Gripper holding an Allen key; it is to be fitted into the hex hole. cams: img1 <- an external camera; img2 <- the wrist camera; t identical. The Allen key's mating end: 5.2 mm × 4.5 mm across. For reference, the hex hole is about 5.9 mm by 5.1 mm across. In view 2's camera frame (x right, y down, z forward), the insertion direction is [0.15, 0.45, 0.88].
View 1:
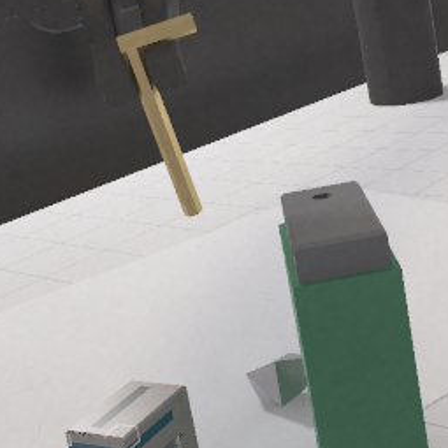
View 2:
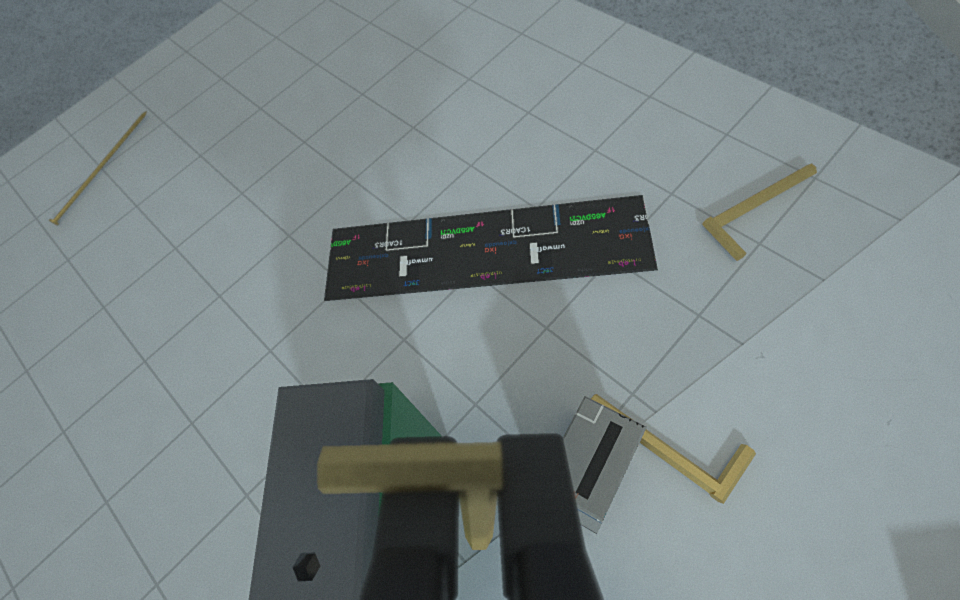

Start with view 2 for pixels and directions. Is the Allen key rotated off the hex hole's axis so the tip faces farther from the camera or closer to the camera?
Farther

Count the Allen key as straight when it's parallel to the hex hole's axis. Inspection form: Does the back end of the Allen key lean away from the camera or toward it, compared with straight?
The back end leans 7.9° toward the camera.

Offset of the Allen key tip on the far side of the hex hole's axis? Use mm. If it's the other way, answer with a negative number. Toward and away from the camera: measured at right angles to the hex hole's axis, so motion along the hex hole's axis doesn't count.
-33.6

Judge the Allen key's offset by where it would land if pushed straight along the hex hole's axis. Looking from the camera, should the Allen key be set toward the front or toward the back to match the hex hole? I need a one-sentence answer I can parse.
It should be set toward the back.

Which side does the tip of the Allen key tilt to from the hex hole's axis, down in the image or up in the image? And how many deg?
Down, 5.9°

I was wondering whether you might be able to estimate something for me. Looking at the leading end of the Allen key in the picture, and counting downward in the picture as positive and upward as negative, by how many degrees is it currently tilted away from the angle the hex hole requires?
+5.9°

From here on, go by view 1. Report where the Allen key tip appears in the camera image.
(194, 213)

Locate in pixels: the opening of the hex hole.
(321, 196)

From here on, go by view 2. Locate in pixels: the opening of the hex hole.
(306, 566)

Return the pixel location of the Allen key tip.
(479, 537)

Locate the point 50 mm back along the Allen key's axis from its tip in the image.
(477, 463)

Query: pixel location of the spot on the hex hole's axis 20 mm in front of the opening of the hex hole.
(254, 563)

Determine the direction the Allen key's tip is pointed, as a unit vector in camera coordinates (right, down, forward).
[0.00, 0.53, 0.85]

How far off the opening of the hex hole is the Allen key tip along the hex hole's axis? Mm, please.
2.8 mm

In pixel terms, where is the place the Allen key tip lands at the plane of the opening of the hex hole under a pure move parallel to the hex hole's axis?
(481, 538)

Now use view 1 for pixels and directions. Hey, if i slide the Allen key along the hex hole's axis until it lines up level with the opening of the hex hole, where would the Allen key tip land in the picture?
(196, 223)

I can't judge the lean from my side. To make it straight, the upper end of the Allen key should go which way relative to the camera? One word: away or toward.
away

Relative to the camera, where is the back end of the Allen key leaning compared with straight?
Toward the camera
